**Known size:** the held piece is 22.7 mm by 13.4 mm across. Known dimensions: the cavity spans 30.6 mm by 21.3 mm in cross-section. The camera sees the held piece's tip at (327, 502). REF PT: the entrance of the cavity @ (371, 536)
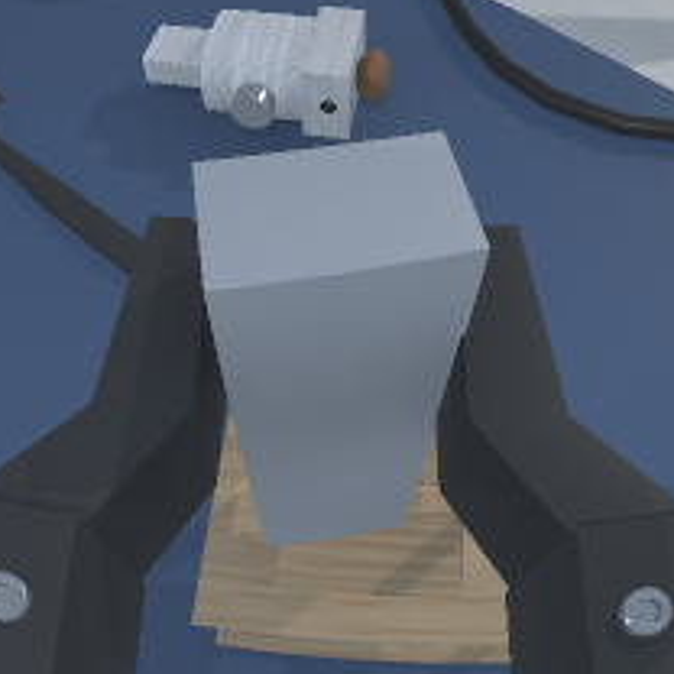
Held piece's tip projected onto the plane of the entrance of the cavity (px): (327, 504)
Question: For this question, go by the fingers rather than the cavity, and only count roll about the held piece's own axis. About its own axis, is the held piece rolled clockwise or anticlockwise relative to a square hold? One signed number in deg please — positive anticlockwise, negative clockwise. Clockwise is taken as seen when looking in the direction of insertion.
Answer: 12
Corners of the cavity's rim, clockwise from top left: (287, 473), (463, 483), (462, 598), (272, 586)
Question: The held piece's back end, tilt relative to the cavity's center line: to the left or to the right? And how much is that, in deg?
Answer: Right, 2°
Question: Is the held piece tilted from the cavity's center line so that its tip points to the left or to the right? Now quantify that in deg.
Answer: Left, 2°
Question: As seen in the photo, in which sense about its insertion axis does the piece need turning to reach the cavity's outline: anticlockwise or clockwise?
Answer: clockwise
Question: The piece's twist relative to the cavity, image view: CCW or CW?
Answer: CCW
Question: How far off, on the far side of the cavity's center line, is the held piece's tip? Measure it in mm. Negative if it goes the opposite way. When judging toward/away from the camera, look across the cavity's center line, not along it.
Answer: 6
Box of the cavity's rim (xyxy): [272, 473, 463, 598]
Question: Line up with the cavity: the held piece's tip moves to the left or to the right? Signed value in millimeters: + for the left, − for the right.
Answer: -7
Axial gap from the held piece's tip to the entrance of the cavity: 1 mm
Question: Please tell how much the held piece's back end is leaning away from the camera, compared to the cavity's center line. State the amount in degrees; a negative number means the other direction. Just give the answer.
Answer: -1
